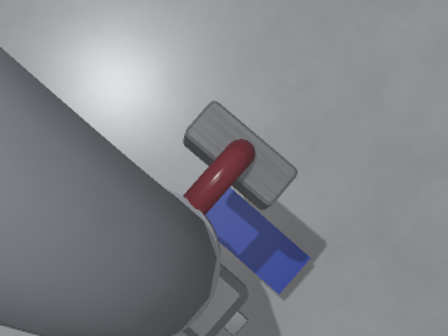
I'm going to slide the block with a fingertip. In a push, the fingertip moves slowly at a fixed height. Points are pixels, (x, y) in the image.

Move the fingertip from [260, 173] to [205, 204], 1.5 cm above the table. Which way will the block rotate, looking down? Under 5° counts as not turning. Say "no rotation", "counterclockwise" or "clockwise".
counterclockwise
